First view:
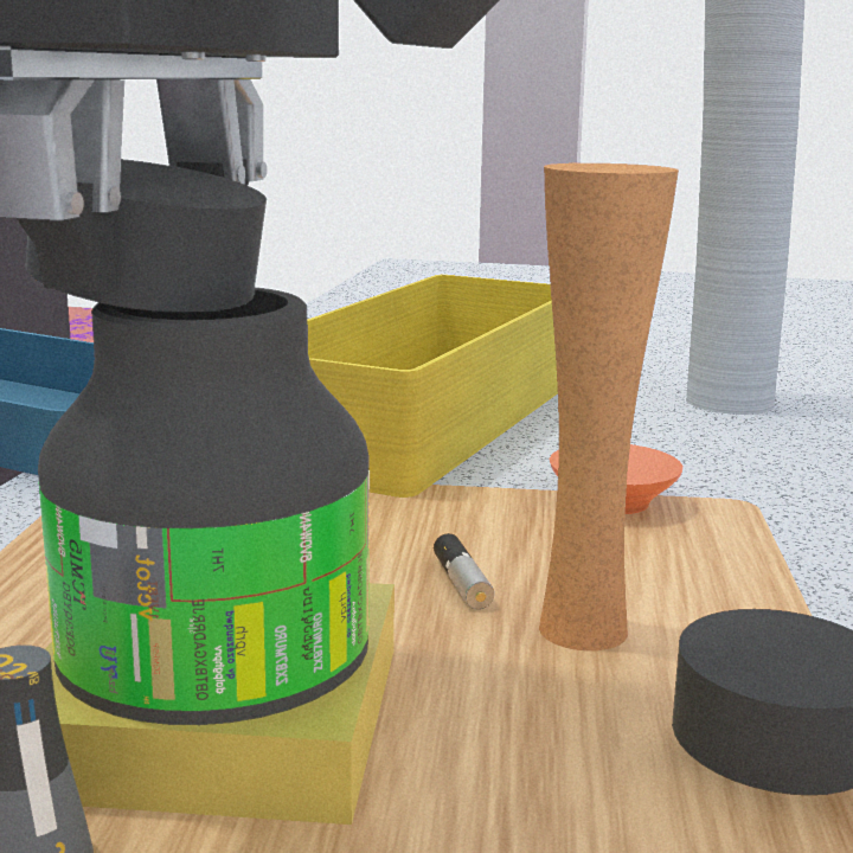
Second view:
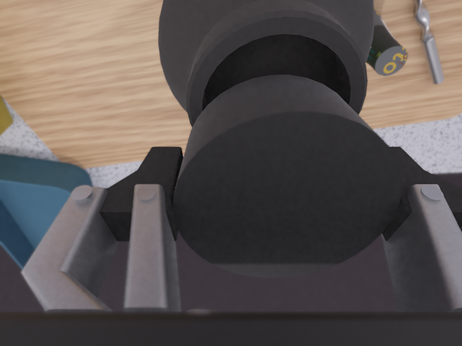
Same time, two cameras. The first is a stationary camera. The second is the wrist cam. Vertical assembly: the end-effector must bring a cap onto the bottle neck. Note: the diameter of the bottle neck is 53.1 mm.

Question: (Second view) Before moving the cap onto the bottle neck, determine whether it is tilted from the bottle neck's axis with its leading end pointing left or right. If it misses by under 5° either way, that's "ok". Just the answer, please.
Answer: ok
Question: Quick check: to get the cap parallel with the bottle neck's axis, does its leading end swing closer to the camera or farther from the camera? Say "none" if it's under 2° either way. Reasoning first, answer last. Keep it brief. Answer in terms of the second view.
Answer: If it were straight, the cap would be seen about 44° from end-on
It's seen about 35° from end-on
Its tail end leans 44 - 35 = 9° closer to the camera, so its leading end points farther from the camera
Answer: closer
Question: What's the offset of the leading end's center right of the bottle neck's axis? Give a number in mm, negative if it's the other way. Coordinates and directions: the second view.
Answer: -3.8
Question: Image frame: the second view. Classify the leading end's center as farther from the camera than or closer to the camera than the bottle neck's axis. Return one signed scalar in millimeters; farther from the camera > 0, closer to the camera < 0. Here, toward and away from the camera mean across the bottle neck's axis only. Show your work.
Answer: The second view: leading end at (271, 161), bottle neck at (274, 112)
The first view: leading end at (142, 279), bottle neck at (200, 302)
Let g be the gap along the axis, d the offset away from the second view's camera, and s the offset to the right in the second view
s ≈ -3.8 mm
In the second view it looks 15.3 mm out along the axis: 0.56 g + 0.83 d + 0.03 s = 15.3
In the first view it looks 6.1 mm out along the axis: 0.98 g + 0.04 d - 0.18 s = 6.1
Solving: g = 4.9 mm, d = 15.3 mm
Answer: +15.3
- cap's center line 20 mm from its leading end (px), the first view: (150, 201)
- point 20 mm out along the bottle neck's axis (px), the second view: (284, 157)
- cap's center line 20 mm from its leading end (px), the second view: (280, 202)
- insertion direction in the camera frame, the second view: [0.00, -0.72, 0.69]
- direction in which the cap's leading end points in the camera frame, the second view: [0.00, -0.59, 0.81]
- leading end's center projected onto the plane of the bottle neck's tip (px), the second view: (269, 151)
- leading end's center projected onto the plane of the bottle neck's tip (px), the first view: (143, 298)
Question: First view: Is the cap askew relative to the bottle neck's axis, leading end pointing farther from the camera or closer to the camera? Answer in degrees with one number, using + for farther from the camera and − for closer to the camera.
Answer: +5
